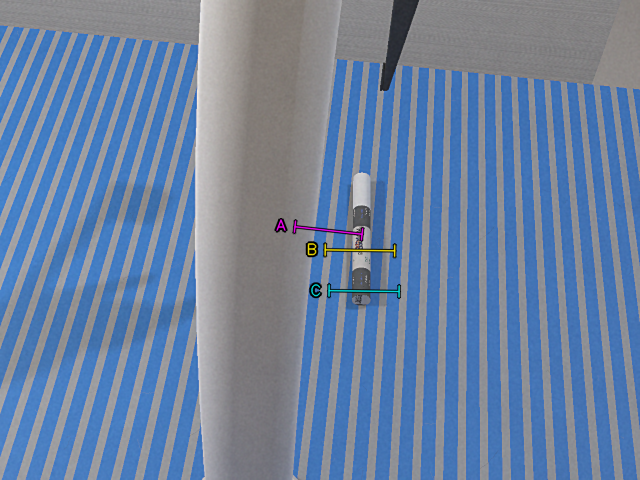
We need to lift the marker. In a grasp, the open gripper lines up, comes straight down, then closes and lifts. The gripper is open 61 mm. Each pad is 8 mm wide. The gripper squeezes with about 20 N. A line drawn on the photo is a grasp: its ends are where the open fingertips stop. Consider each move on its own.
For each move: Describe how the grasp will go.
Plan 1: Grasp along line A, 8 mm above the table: A finger hits the marker on the way in.
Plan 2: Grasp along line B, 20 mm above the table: The fingers miss it, and close on air.
